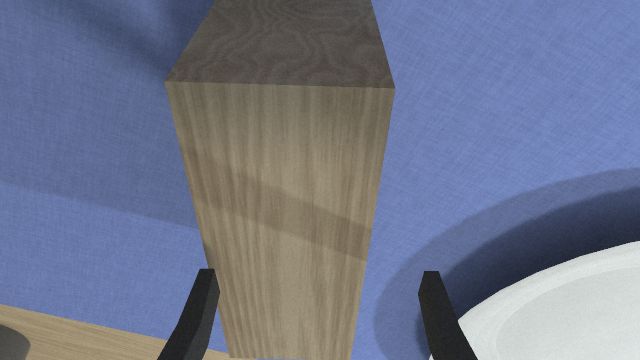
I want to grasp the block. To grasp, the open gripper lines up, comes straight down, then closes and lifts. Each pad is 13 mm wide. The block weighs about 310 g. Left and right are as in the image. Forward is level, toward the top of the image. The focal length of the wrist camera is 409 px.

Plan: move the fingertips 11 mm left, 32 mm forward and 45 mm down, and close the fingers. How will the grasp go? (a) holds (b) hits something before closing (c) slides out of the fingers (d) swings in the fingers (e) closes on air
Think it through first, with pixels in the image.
Open fingertips: (197, 125) and (382, 127)
Their height above the table: 30 mm
Way in: clear.
The fingers overlap it by 39 mm from their tips.
Width at the pads: 54 mm
Once gripped, the pads press on it head-on.
Weight: about 310 g
Center of mass: (292, 197), 32 mm horizontally from the middle of where it's gripped
The pads can hold that.
Answer: a
